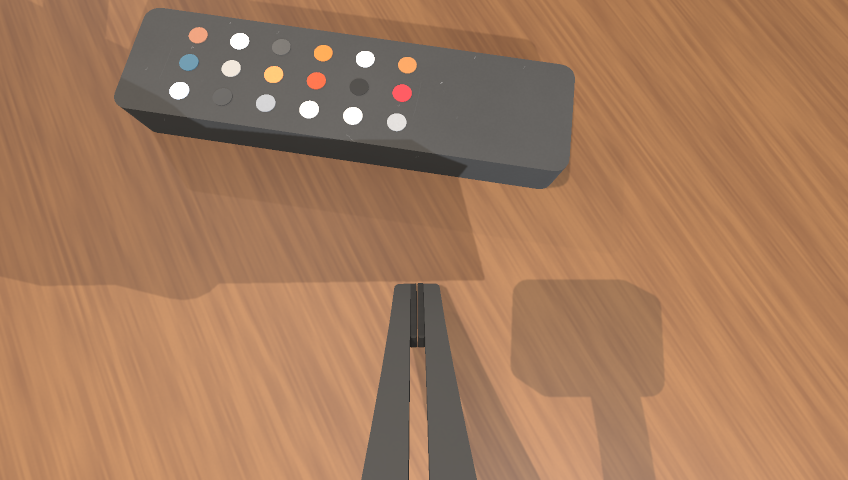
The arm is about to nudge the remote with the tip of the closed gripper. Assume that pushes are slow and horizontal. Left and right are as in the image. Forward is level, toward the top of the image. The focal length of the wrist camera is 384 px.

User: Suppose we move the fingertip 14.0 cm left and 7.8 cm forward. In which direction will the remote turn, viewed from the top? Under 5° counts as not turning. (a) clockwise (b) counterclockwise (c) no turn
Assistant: c
